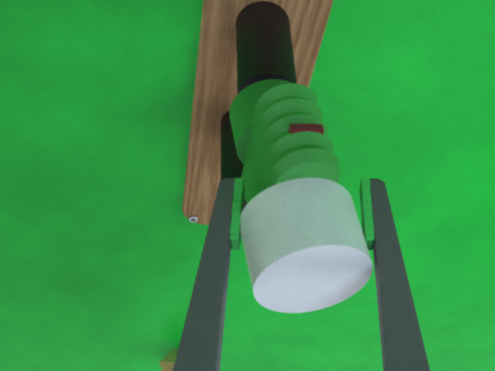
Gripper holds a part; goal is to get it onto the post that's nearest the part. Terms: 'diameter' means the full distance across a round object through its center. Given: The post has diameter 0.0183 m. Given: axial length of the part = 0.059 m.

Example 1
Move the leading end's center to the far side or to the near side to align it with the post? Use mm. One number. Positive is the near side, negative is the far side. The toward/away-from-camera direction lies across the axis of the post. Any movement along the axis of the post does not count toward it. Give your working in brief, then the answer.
Leading end at (268, 110), post at (268, 97)
Gap along the axis ≈ 8.7 mm
Pushed straight on, it lands at (267, 90)
Its miss has a component of 7.3 px to the near side
Scale that way ≈ 2.57 px/mm
Offset = 7.3 / 2.57 = 2.8 mm
=> -2.8

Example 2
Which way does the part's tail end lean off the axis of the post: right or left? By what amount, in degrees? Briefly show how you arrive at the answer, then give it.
Leading end at (268, 110)
50 mm back along its center line: (305, 251)
If it were straight, that would be at (279, 254)
The difference has a component of 26.9 px right
At about 4.23 px/mm, that's 26.9 / 4.23 = 6.4 mm
Its tail end leans asin(6.4 / 50) = 7° that way, so its leading end points left
=> 7 degrees right

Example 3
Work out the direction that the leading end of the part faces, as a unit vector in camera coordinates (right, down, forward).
[-0.21, -0.76, 0.61]

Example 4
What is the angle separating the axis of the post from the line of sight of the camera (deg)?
41

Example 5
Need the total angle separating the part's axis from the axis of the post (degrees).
7
